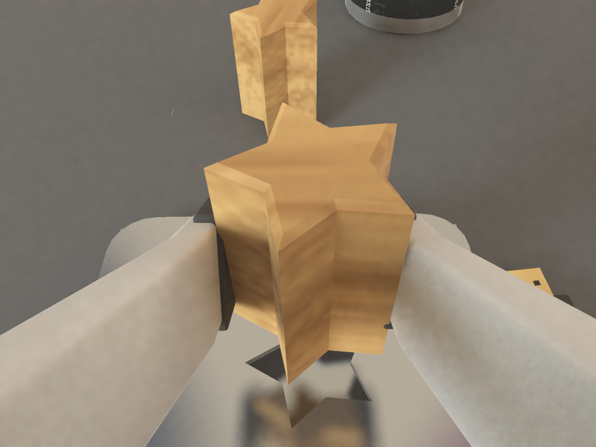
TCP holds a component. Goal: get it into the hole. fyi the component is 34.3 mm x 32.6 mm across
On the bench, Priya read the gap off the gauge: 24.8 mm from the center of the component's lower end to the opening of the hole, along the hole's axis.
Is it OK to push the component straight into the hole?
Yes. It's lined up and straight, so slide it straight in.
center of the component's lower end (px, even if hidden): x=313, y=315
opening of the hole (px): x=313, y=361
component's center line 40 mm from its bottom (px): x=314, y=196
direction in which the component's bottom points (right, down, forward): [0.02, 0.65, 0.76]
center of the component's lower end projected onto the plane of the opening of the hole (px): x=313, y=361
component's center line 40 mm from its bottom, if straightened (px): x=314, y=197
